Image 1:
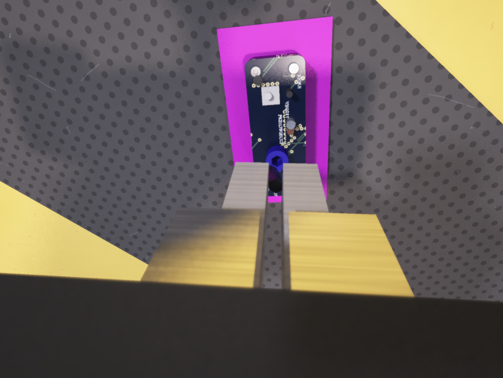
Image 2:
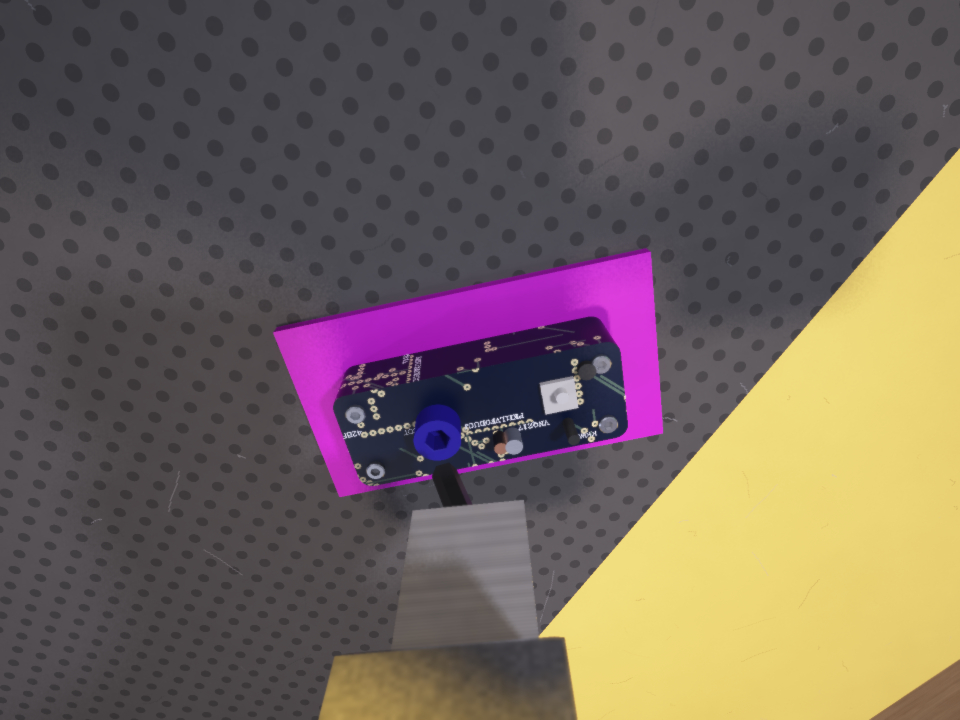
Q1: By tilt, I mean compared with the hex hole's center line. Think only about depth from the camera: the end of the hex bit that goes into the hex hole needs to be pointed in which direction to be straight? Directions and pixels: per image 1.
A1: Toward the camera

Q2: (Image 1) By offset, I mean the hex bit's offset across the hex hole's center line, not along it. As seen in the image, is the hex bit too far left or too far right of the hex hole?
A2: Too far left

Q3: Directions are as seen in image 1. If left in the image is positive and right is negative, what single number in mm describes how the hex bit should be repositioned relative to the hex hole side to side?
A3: -2.8 mm

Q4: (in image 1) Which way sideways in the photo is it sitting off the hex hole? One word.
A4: left

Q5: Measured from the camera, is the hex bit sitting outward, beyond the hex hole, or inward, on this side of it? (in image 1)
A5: Inward

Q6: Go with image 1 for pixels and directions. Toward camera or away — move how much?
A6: 2.1 mm away from the camera.

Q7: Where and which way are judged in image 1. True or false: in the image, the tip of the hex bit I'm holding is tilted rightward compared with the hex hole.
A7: False

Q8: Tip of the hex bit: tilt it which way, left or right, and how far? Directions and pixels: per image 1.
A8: 4° to the right

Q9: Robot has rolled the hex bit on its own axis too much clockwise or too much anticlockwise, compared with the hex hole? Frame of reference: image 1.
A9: clockwise

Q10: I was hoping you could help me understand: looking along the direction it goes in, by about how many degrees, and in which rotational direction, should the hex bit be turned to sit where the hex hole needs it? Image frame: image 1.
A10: 5° counterclockwise

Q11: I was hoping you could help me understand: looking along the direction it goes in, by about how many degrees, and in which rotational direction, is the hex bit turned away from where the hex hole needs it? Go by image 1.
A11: 5° clockwise
